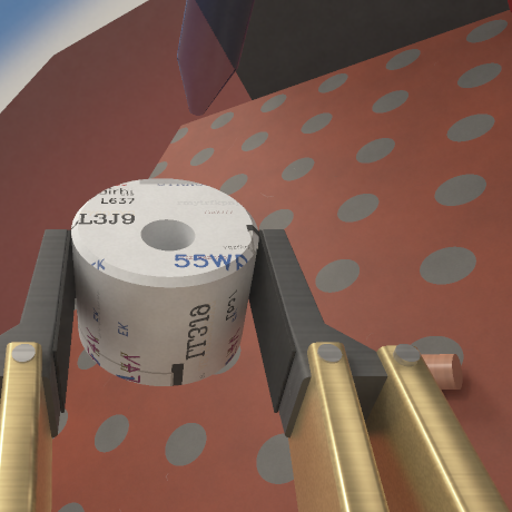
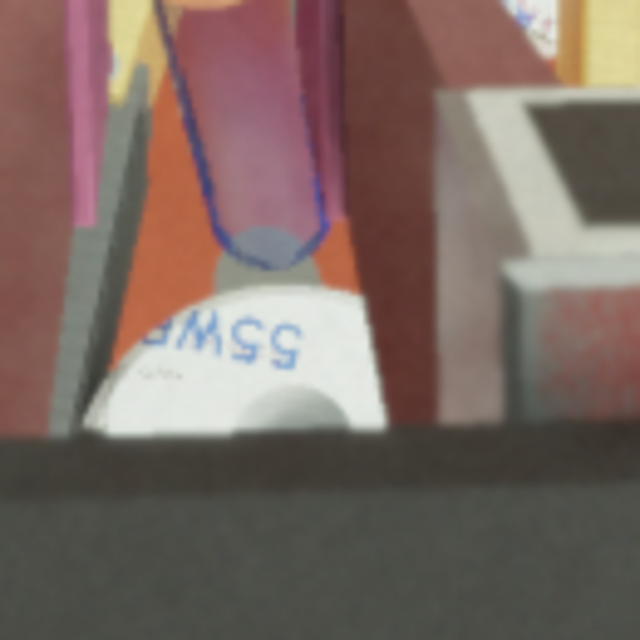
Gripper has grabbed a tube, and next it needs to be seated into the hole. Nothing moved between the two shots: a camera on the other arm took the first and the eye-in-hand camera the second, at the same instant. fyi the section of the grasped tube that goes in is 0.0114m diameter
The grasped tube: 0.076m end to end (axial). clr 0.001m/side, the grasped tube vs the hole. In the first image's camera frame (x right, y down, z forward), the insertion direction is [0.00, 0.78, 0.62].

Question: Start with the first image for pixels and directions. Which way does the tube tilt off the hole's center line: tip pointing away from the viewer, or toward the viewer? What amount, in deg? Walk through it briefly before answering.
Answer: Tip at [196, 112]
10 mm back along its center line: [207, 62]
If it were straight, that would be at [200, 60]
The difference has a component of 1.0 px toward the viewer
At about 1.83 px/mm, that's 1.0 / 1.83 = 0.5 mm
Its rear end leans asin(0.5 / 10) = 3° that way, so its tip points away from the viewer
Final answer: 3° away
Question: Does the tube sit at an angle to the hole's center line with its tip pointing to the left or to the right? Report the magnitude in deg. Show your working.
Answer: Tip at [196, 112]
10 mm back along its center line: [207, 62]
If it were straight, that would be at [200, 60]
The difference has a component of 6.5 px to the right
At about 5.47 px/mm, that's 6.5 / 5.47 = 1.2 mm
Its rear end leans asin(1.2 / 10) = 7° that way, so its tip points to the left
Final answer: 7° left
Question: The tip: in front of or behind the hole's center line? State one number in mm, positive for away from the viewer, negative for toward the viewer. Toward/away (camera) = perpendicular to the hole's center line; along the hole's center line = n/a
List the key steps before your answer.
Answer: The first image: tip at [196, 112], hole at [167, 234]
The second image: tip at [280, 255], hole at [293, 446]
Let g be the gap along the axis, d the offset away from the first image's camera, and s the offset to the right in the first image
s ≈ 4.5 mm
In the first image it looks 24.1 mm out along the axis: 0.82 g + 0.57 d - 0.01 s = 24.1
In the second image it looks 17.4 mm out along the axis: 0.23 g - 0.96 d + 0.18 s = 17.4
Solving: g = 35.5 mm, d = -8.8 mm
Final answer: -8.8
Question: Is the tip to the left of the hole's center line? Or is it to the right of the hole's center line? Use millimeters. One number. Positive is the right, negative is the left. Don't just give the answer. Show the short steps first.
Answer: Tip at [196, 112], hole at [167, 234]
Gap along the axis ≈ 35.6 mm
Pushed straight in, it lands at [185, 257]
Its miss has a component of 18.6 px to the right
Scale that way ≈ 4.18 px/mm
Offset = 18.6 / 4.18 = 4.4 mm
Final answer: 4.4
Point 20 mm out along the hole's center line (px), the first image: [171, 161]
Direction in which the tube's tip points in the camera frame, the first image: [-0.11, 0.73, 0.67]
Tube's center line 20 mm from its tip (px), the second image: [261, 166]
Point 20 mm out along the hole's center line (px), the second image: [297, 398]
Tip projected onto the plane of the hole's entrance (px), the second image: [275, 357]
